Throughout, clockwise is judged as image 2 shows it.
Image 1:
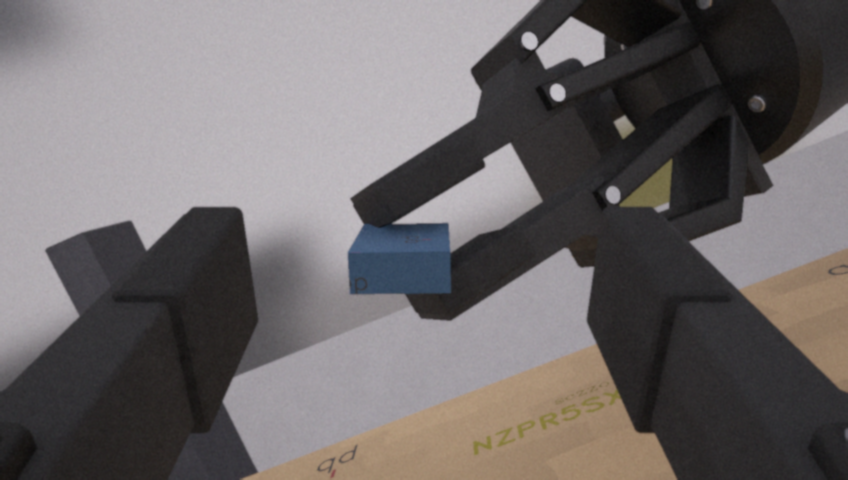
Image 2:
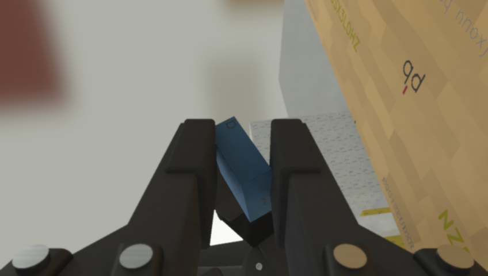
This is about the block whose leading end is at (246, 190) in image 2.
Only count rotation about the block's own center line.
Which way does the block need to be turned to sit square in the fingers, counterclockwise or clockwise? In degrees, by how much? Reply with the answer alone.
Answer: Clockwise, 29 degrees
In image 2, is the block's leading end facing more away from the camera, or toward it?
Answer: Away
